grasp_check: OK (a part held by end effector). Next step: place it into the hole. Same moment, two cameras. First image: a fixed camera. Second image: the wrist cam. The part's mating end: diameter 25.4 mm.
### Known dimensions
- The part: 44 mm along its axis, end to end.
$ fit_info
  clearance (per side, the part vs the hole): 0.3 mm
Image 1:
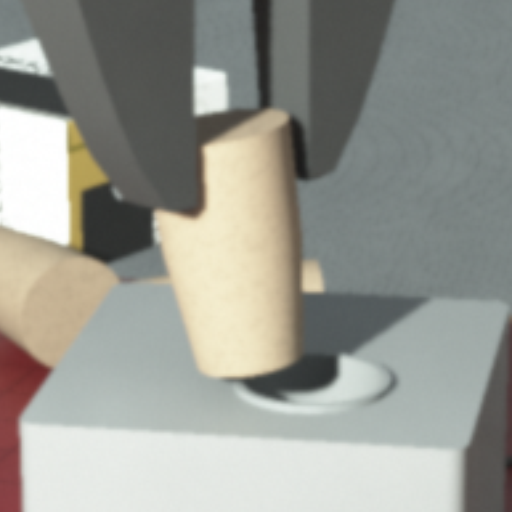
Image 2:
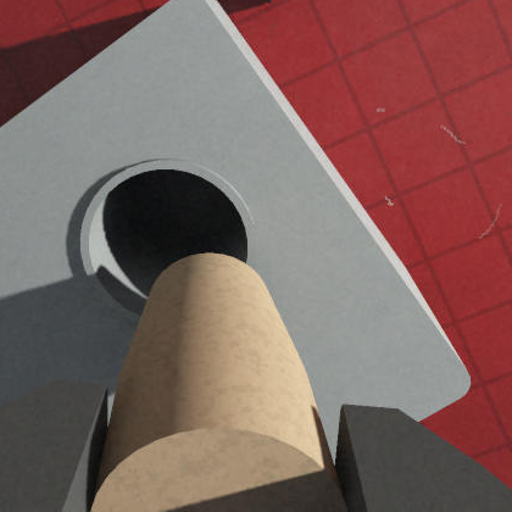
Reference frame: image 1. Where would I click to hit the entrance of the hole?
(312, 378)

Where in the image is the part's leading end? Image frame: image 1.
(250, 359)

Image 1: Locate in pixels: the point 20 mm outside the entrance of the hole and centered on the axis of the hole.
(312, 274)

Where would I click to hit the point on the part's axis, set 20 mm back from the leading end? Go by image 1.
(234, 255)

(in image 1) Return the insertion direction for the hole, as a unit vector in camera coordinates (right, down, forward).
[-0.01, 0.94, 0.34]

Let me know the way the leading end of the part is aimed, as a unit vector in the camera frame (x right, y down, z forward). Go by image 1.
[0.14, 0.94, 0.30]

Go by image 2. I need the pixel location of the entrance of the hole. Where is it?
(167, 247)

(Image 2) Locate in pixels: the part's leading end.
(208, 308)

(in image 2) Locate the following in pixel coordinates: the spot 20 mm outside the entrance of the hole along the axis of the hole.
(152, 295)

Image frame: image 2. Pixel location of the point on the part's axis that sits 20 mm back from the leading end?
(212, 387)

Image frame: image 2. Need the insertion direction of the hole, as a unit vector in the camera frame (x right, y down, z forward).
[0.10, -0.20, 0.98]

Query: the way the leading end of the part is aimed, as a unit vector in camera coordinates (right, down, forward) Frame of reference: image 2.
[0.03, -0.32, 0.95]

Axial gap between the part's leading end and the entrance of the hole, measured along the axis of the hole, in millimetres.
3 mm

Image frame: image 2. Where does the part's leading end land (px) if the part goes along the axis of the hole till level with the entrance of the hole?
(209, 300)

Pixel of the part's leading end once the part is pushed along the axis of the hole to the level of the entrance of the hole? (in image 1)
(250, 375)

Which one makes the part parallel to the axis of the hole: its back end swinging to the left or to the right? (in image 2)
Left

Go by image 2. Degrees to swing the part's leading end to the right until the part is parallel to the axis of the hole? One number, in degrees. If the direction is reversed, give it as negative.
5

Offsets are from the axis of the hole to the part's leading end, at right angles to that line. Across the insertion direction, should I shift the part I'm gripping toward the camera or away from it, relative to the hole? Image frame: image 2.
I should shift it toward the camera.

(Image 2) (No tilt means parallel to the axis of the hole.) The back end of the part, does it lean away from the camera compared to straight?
Yes
